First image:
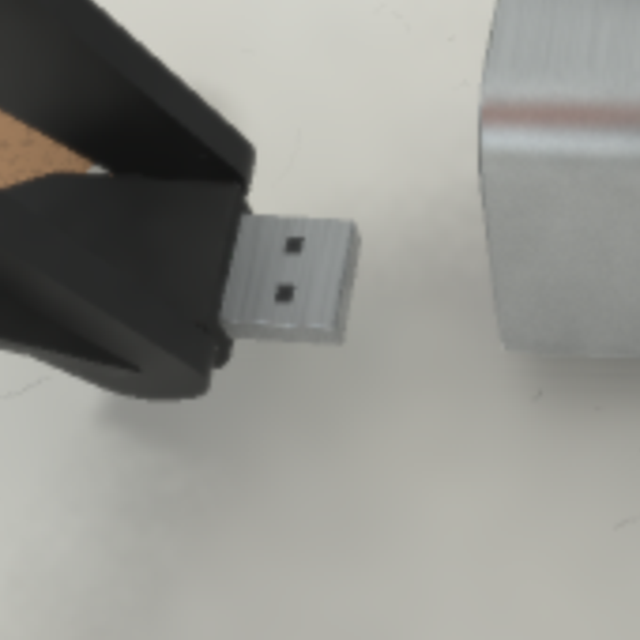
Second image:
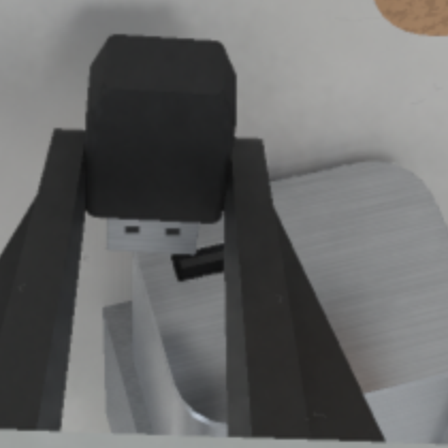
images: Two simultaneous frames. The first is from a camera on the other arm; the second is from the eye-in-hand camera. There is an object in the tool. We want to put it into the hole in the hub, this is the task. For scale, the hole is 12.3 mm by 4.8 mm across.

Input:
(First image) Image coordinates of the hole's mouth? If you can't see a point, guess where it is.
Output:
(508, 232)
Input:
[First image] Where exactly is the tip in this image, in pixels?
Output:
(349, 282)
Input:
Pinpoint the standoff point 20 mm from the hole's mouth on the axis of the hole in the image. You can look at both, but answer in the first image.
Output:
(323, 226)
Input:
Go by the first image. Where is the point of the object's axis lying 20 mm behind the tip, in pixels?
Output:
(157, 270)
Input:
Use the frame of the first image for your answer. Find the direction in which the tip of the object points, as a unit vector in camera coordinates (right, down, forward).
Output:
[0.99, 0.05, -0.12]
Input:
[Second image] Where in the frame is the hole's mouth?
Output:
(214, 259)
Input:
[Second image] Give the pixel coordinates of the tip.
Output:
(151, 239)
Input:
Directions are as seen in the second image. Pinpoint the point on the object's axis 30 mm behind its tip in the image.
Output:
(161, 104)
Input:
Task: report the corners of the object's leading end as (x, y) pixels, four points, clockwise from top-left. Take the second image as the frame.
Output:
(107, 222), (196, 227), (195, 255), (105, 251)
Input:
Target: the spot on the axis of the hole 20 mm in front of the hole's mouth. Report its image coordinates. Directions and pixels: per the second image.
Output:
(221, 182)
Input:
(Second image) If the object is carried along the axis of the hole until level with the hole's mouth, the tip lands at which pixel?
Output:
(150, 293)
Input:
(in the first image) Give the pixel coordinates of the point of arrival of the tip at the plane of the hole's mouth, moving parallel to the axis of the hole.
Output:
(493, 287)
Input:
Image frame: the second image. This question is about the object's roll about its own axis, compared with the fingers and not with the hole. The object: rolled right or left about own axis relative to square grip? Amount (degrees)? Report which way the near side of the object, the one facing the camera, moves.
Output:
0 deg
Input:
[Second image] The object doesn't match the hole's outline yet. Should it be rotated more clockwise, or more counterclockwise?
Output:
It should be rotated more counterclockwise.
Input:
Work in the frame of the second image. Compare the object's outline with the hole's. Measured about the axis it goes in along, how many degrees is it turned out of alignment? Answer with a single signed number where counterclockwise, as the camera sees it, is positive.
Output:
-17 degrees
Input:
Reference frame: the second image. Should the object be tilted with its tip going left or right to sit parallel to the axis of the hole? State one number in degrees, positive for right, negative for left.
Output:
+2
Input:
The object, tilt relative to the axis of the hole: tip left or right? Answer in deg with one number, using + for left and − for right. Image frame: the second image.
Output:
+2
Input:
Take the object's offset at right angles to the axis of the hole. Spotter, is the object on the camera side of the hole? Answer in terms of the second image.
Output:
Yes
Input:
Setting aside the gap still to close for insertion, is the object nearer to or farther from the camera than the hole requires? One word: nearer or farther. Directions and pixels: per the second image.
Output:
nearer
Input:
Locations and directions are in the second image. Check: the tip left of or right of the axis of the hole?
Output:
Left
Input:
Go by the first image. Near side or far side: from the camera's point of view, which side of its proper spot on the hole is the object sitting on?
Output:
Near side
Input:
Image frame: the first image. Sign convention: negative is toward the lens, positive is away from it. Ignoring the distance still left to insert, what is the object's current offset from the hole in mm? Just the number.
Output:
-9.4
